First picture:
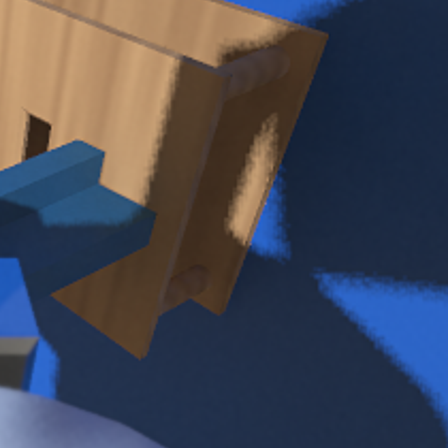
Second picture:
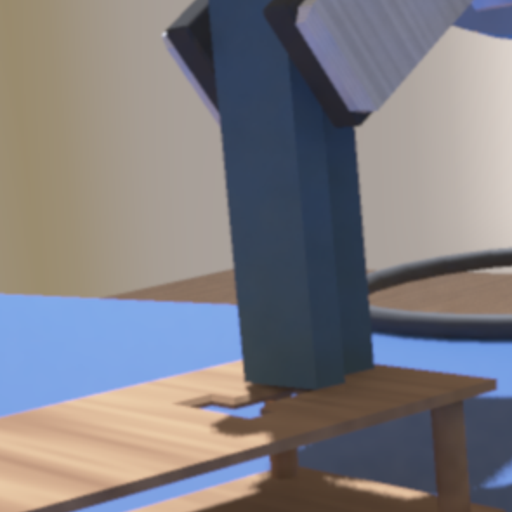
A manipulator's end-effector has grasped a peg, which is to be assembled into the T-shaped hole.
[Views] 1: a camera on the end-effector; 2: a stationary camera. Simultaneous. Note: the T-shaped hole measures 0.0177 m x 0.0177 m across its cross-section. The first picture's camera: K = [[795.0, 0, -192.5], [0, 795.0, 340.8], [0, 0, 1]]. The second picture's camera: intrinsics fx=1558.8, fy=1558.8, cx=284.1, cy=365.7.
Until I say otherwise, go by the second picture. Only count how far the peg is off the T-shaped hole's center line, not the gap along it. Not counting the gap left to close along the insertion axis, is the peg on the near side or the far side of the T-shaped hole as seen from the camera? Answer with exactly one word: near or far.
far

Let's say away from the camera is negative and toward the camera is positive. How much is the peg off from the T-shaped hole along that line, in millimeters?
-9.4 mm

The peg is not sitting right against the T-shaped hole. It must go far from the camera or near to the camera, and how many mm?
Near to the camera, by 9.4 mm.

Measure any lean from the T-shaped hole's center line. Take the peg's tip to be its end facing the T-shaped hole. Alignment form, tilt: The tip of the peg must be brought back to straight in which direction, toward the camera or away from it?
The tip must be brought back 2° away from the camera.

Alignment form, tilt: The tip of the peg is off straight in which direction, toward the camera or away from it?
The tip is off straight by 2° toward the camera.

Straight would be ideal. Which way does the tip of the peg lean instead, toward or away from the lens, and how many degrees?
Toward the lens, 2°

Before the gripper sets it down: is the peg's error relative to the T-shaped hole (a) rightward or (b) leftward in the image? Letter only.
a

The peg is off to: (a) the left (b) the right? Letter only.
b
